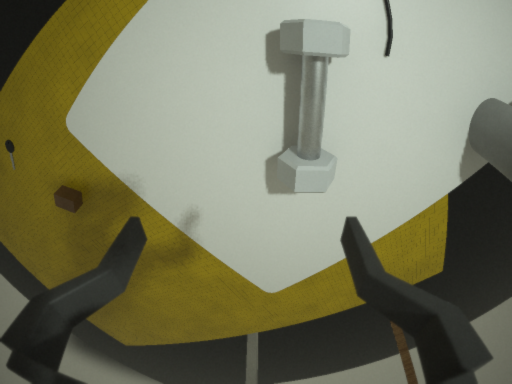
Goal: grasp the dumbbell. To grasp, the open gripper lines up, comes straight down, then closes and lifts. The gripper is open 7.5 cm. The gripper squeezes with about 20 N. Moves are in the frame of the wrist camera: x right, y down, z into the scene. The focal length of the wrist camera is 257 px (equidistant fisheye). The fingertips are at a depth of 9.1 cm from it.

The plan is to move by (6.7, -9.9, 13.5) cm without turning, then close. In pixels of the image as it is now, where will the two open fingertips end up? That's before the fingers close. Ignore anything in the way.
(281, 100) and (358, 104)

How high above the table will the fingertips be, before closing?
2.5 cm

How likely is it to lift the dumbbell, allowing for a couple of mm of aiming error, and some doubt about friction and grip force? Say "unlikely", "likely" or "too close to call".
too close to call

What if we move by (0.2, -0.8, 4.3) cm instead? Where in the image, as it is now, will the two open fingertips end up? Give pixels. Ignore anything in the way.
(178, 203) and (319, 203)

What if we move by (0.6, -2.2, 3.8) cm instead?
(184, 176) and (329, 175)
